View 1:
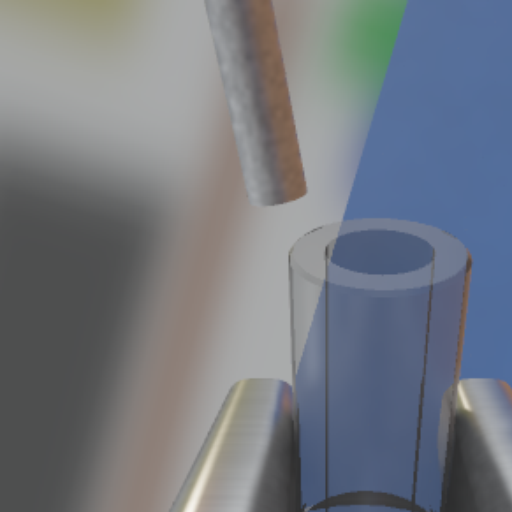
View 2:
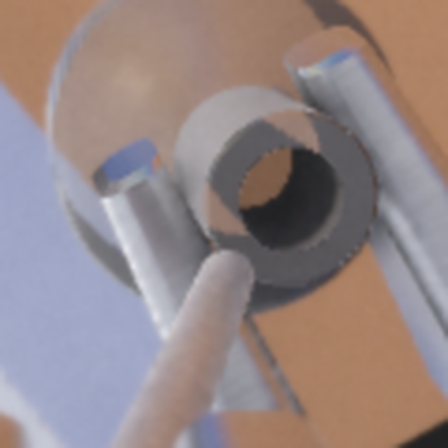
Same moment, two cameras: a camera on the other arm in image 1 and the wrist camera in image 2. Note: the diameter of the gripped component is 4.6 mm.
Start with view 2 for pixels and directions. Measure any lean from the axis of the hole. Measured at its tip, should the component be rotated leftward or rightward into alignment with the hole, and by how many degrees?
Leftward, 11°
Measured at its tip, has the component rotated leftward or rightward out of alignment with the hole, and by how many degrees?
Rightward, 11°
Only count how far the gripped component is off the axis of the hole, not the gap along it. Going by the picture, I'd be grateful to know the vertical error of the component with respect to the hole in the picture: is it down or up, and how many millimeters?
Down, 6 mm
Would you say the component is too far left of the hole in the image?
Yes
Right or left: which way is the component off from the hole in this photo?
It's off to the left.
